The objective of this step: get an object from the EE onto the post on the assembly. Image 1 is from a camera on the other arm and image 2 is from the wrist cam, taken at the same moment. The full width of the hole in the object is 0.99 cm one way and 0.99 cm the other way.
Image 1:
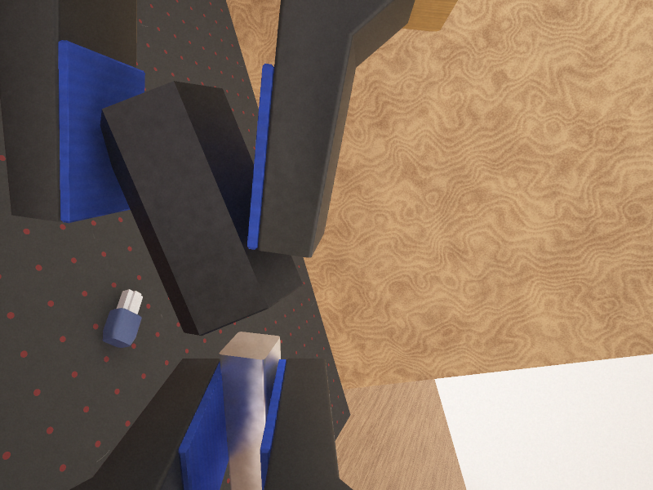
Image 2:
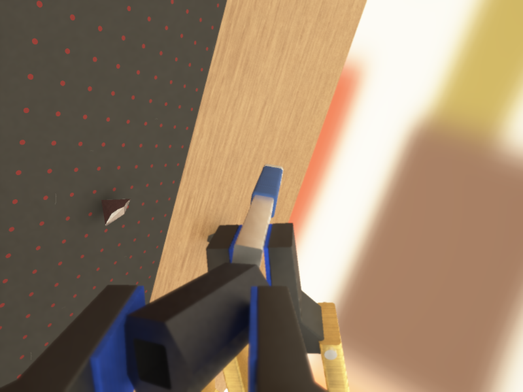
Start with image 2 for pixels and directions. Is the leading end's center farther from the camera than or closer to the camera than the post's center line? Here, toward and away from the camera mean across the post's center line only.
farther

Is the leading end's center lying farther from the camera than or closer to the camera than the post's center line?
farther

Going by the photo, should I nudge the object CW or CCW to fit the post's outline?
Nudge it 18.7° CW.

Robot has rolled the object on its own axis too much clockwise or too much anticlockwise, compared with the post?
anticlockwise

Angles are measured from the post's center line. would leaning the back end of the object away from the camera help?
yes

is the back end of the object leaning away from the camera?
no

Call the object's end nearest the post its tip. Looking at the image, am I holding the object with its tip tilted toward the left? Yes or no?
No

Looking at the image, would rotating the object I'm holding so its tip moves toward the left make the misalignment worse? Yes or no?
No
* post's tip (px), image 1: (250, 344)
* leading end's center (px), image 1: (244, 309)
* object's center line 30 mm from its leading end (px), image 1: (177, 152)
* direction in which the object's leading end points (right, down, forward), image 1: [0.37, 0.93, 0.07]
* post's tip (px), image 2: (246, 259)
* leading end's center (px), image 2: (244, 294)
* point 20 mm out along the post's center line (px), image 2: (235, 295)
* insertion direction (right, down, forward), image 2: [0.11, -0.33, 0.94]
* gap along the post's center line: 0.011 m
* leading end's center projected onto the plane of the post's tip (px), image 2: (249, 275)
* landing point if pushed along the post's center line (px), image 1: (247, 361)
